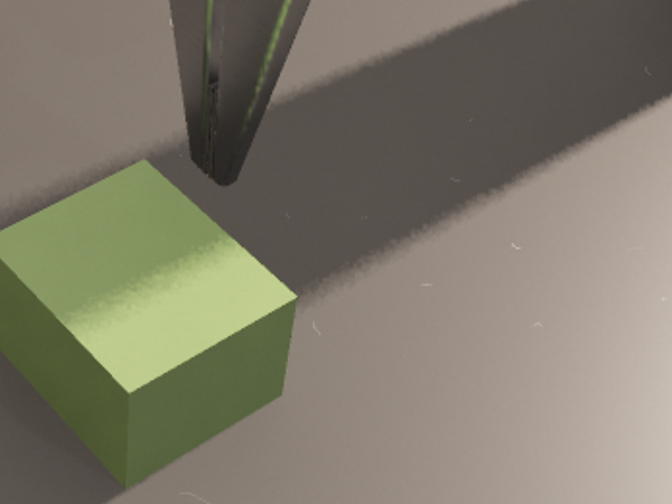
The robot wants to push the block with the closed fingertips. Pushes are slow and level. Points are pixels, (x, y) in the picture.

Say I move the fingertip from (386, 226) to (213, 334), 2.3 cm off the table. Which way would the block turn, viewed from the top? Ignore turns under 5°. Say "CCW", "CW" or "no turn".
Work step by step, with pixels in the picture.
In the picture, it goes mostly left.
The center of mass is at (135, 319). Projected to the push's height, it's at (135, 309).
The push's line passes below the center of mass.
Pushing left, below the center of mass, turns it clockwise.
Answer: CW
